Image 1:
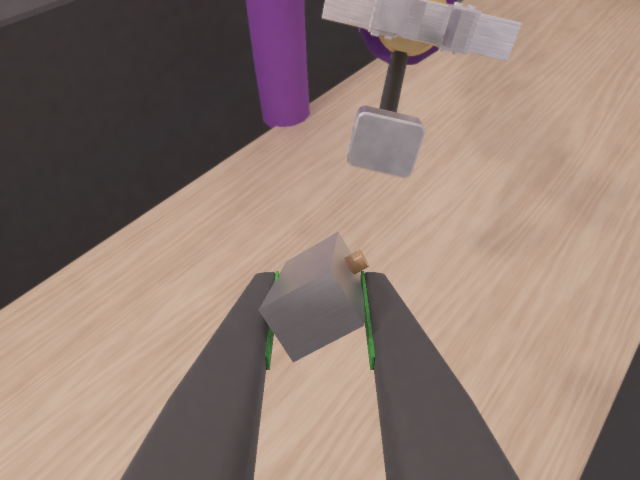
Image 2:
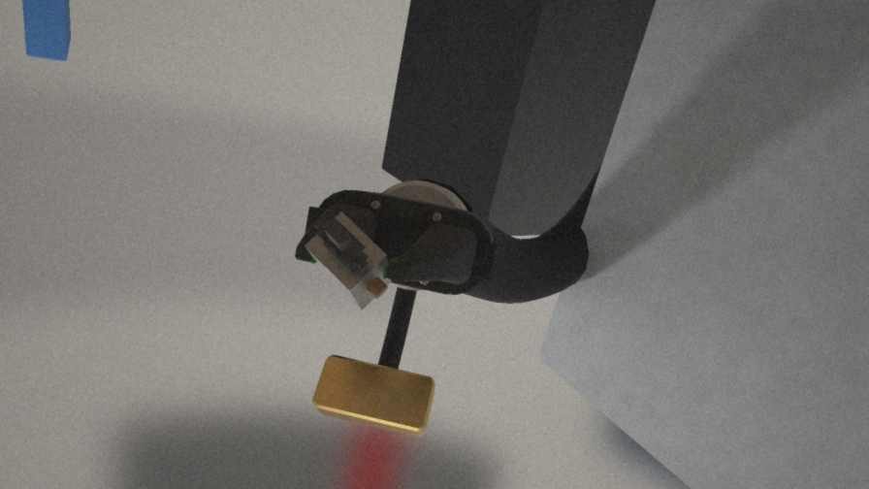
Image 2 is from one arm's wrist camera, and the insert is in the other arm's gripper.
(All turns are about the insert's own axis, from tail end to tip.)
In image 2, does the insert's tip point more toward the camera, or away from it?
toward
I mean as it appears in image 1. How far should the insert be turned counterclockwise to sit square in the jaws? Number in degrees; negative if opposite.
-31
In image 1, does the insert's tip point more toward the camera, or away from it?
away
